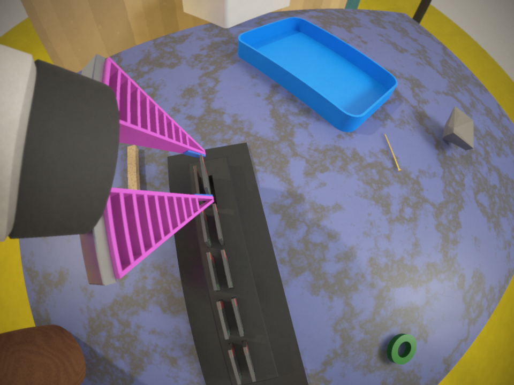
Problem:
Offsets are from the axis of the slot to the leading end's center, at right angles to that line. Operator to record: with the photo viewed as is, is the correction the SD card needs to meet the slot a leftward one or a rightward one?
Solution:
Rightward
